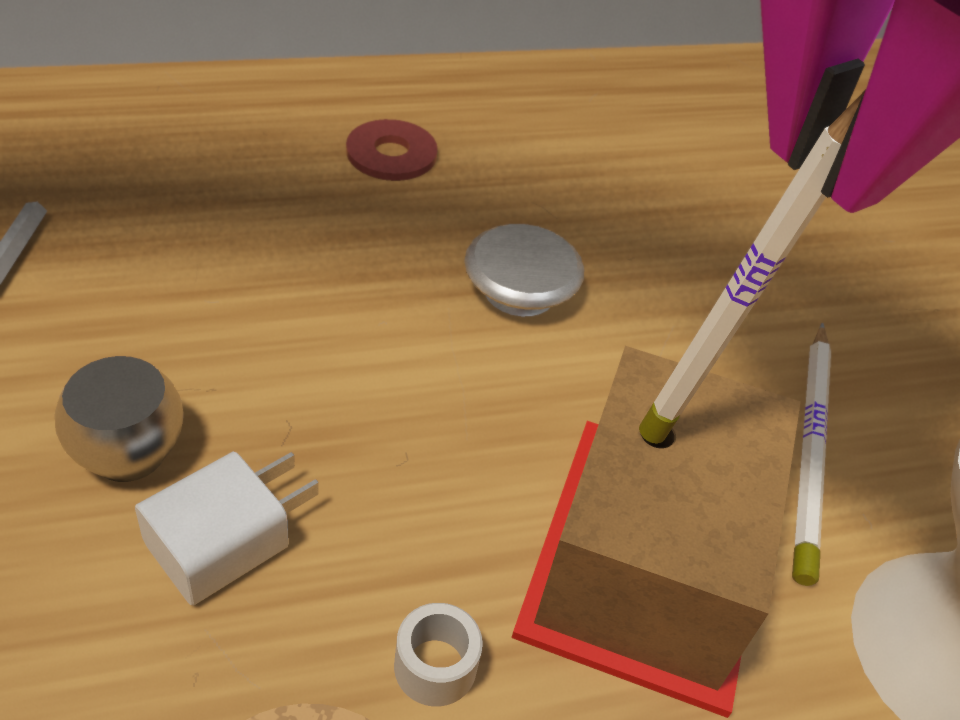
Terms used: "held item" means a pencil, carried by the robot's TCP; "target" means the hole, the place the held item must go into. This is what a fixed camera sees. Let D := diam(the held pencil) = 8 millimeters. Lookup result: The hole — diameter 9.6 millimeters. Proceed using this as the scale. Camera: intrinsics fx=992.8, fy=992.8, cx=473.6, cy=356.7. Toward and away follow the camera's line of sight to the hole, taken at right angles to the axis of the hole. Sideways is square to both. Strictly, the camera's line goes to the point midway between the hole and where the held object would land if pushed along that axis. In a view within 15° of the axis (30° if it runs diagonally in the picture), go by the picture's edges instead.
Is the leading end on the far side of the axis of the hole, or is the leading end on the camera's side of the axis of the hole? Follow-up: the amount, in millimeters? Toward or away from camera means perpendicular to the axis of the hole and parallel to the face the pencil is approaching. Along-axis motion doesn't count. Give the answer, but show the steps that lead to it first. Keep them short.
Leading end at [651, 433], hole at [658, 434]
Gap along the axis ≈ 1.7 mm
Pushed straight in, it lands at [649, 437]
Its miss has a component of 6.1 px towards the camera
Scale that way ≈ 2.65 px/mm
Offset = 6.1 / 2.65 = 2.3 mm
Answer: Camera's side, 2.3 mm
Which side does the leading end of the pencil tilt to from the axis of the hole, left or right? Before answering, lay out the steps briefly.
Leading end at [651, 433]
50 mm back along its center line: [727, 315]
If it were straight, that would be at [699, 305]
The difference has a component of 29.3 px right
At about 4.2 px/mm, that's 29.3 / 4.2 = 7.0 mm
Its upper end leans asin(7.0 / 50) = 8° that way, so its leading end points left
Answer: Left
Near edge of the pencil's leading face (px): [648, 440]
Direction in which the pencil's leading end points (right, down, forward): [-0.24, 0.63, 0.74]
